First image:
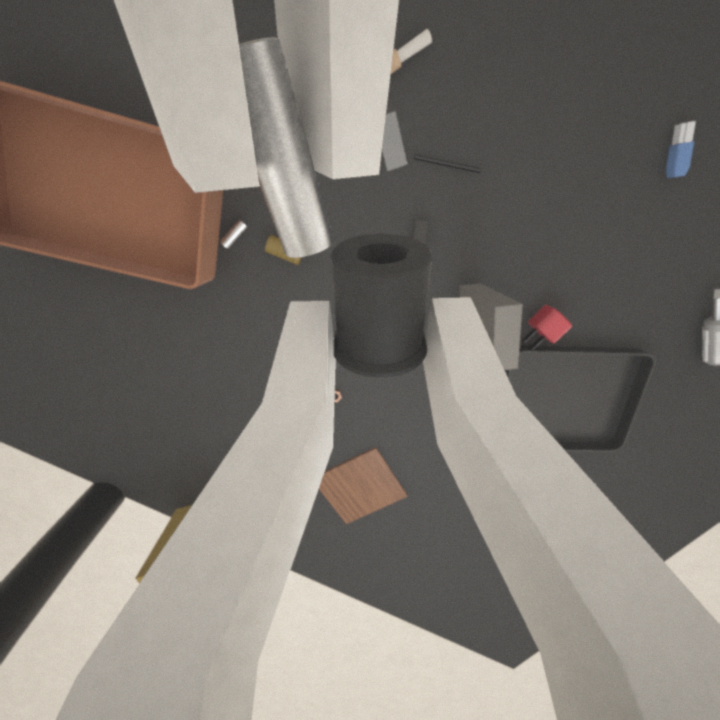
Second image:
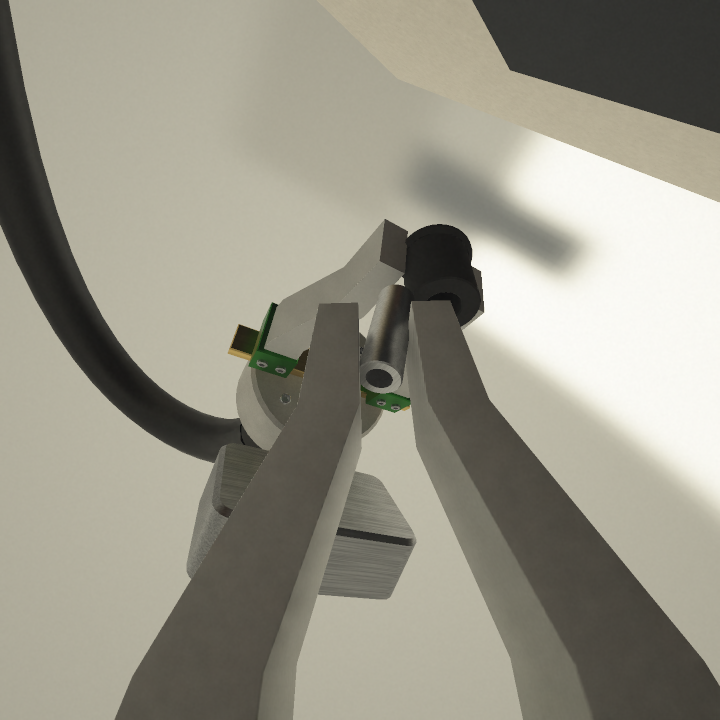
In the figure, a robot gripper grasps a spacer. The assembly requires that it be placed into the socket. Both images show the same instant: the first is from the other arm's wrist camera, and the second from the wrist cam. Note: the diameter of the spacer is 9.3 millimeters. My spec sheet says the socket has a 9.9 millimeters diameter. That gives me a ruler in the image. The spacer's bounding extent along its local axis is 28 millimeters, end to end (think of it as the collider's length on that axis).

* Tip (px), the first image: x=309, y=245
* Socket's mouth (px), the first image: x=381, y=251
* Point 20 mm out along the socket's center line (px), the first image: x=384, y=128
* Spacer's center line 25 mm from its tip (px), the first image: x=253, y=72
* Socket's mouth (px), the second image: x=443, y=307
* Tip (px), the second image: x=396, y=300
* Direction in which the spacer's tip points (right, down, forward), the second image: [0.19, -0.68, 0.71]
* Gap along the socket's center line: 2.5 mm
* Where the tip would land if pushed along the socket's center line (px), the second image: x=396, y=294
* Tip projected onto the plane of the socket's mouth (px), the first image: x=310, y=258
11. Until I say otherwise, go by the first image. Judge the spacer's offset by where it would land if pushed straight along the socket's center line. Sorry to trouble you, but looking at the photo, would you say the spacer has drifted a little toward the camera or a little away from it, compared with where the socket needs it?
toward
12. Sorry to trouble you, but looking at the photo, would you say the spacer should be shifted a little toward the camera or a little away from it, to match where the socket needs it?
away
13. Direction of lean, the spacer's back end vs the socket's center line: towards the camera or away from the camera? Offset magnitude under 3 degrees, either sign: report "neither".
neither
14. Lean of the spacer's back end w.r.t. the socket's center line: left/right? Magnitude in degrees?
Left, 11.3 degrees
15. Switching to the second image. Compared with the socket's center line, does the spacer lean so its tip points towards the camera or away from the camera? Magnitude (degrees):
Away, 8.1 degrees
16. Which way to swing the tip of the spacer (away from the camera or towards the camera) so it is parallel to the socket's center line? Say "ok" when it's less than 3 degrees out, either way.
Towards
